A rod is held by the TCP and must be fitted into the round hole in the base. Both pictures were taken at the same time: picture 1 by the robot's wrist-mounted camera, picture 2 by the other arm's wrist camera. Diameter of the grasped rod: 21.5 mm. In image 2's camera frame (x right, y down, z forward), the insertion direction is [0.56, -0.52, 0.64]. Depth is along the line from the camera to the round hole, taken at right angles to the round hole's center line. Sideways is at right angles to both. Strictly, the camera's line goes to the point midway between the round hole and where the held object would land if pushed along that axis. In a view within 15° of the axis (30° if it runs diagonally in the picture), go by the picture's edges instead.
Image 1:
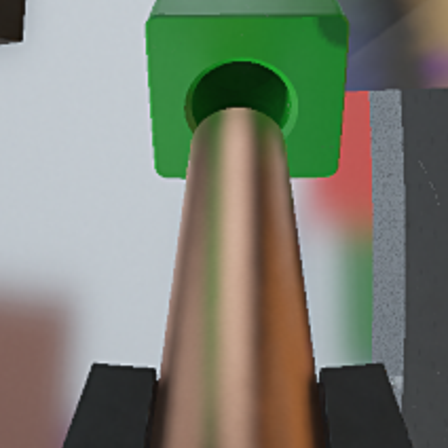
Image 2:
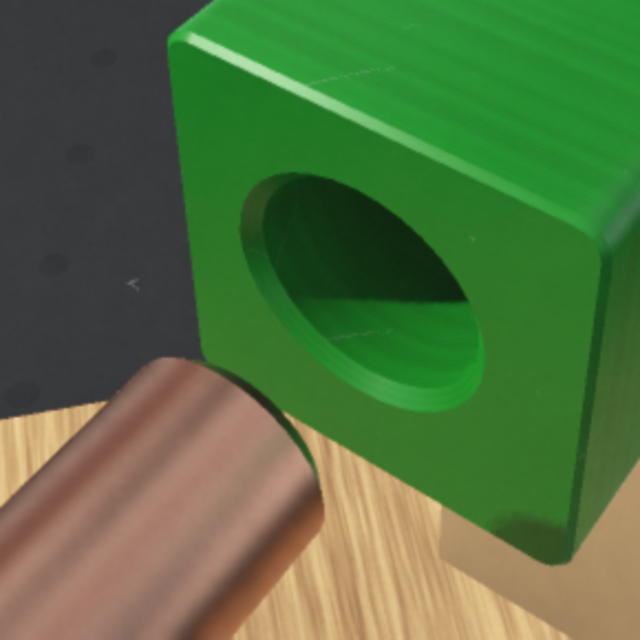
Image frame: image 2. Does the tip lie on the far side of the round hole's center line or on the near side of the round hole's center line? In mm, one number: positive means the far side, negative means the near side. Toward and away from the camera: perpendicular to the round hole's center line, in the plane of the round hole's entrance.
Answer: -1.5
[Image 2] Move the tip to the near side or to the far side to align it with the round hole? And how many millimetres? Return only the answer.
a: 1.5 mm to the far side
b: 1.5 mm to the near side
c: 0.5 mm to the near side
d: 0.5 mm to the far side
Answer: a
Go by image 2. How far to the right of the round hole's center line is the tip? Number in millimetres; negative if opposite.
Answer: +1.1
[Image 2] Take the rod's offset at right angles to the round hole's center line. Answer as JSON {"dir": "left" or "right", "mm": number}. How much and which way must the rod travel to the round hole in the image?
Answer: {"dir": "left", "mm": 1.1}
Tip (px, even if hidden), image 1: [238, 144]
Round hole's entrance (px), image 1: [241, 109]
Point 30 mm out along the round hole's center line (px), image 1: [242, 174]
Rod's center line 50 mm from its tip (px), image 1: [238, 305]
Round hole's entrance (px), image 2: [357, 295]
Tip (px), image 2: [242, 436]
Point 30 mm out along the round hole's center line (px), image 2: [156, 510]
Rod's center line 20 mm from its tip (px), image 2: [89, 602]
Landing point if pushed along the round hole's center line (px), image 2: [370, 297]
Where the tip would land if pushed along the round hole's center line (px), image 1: [238, 104]
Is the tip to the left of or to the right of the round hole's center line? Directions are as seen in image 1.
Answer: Left
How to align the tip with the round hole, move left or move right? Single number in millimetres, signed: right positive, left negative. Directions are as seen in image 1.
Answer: +0.8
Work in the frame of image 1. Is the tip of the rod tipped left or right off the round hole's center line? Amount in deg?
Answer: 0°
